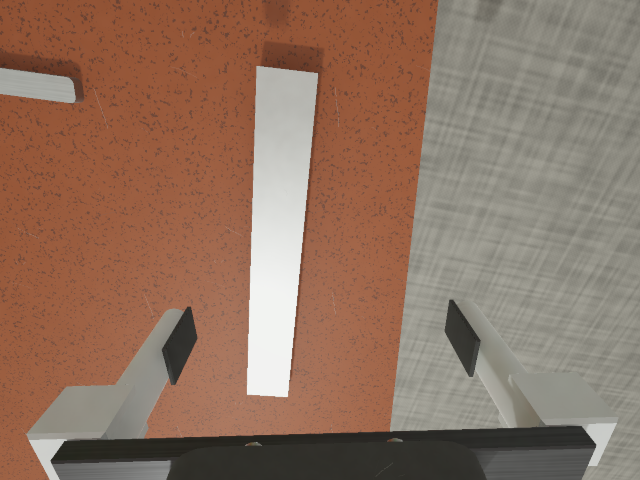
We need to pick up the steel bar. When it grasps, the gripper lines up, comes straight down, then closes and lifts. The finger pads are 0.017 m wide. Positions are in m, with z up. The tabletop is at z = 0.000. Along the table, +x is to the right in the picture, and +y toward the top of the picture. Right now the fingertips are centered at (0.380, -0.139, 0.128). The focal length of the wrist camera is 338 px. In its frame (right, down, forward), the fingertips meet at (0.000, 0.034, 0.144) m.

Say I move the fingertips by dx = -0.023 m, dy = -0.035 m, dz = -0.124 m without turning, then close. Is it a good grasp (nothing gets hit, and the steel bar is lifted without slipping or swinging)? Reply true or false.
true

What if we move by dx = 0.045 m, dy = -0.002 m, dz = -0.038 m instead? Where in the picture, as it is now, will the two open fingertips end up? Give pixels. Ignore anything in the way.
(303, 279) and (504, 274)

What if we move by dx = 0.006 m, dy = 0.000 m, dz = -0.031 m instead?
(226, 284) and (437, 278)
